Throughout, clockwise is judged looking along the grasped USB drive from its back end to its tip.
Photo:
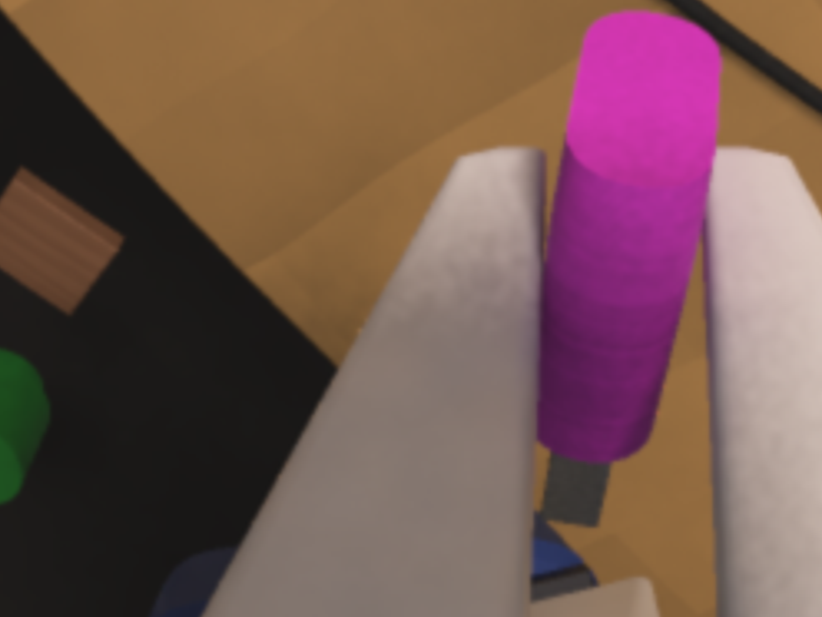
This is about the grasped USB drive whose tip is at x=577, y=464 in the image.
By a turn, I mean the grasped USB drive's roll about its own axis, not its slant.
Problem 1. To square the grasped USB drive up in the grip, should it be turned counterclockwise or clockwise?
Counterclockwise

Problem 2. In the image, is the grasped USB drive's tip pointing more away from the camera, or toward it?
Away

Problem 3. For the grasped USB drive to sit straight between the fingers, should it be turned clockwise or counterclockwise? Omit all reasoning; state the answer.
Counterclockwise
